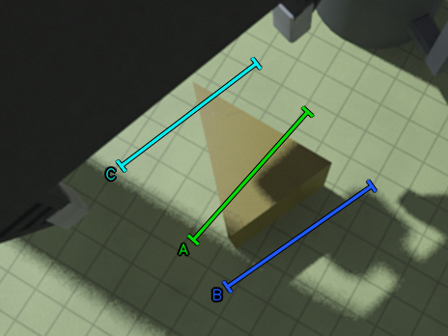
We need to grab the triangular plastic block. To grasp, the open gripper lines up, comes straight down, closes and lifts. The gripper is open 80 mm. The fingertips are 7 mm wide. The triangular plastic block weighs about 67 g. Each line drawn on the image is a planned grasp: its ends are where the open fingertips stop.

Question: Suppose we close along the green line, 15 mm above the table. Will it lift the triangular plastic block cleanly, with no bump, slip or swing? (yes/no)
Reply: yes
